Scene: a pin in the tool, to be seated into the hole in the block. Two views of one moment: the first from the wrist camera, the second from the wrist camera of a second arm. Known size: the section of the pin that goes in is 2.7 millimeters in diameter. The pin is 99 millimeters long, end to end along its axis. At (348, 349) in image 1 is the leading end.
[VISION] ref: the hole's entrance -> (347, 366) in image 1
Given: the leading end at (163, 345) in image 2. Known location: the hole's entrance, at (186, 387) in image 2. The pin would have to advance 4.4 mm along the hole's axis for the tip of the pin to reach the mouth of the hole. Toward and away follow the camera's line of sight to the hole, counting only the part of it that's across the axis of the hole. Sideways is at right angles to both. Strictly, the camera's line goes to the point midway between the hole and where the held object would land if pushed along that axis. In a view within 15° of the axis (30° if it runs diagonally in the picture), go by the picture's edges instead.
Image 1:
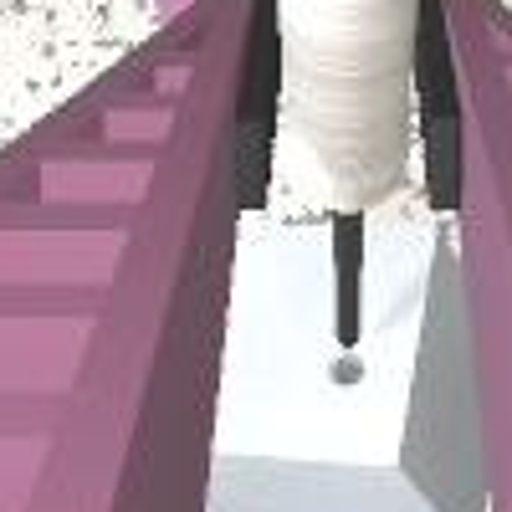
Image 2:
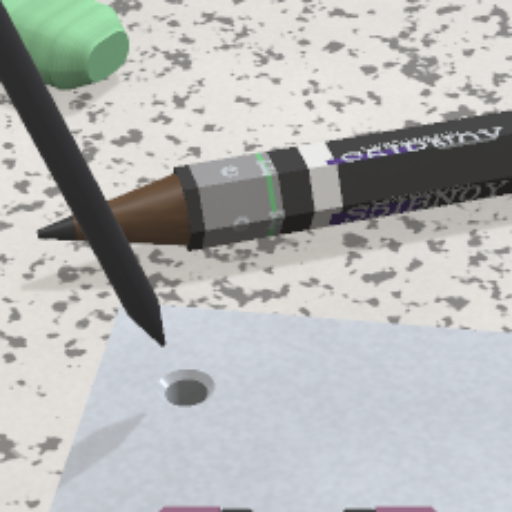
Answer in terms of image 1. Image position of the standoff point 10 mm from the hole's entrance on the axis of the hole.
(316, 329)
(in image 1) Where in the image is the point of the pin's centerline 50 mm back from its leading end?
(348, 89)
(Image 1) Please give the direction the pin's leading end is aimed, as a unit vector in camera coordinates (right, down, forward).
[-0.01, 0.61, 0.79]
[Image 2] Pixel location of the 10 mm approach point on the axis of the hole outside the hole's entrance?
(179, 289)
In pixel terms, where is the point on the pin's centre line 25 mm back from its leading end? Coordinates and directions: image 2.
(26, 89)
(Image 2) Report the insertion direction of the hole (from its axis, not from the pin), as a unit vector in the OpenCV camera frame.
[0.01, 0.72, 0.69]
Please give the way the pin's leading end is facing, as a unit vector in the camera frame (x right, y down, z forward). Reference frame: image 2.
[0.34, 0.67, 0.67]
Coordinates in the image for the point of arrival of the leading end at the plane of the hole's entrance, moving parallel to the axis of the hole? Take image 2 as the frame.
(166, 387)
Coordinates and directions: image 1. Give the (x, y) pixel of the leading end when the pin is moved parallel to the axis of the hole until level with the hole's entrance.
(361, 365)
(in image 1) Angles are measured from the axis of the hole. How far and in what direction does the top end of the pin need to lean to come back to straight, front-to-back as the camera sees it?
12° away from the camera
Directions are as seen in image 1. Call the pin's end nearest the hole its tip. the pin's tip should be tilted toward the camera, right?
yes
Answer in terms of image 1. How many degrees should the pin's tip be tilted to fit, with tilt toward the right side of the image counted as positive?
15°
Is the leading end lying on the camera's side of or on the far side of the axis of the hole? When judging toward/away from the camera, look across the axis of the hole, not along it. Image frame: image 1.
Camera's side
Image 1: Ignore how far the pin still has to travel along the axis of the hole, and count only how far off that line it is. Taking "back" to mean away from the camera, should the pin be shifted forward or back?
back
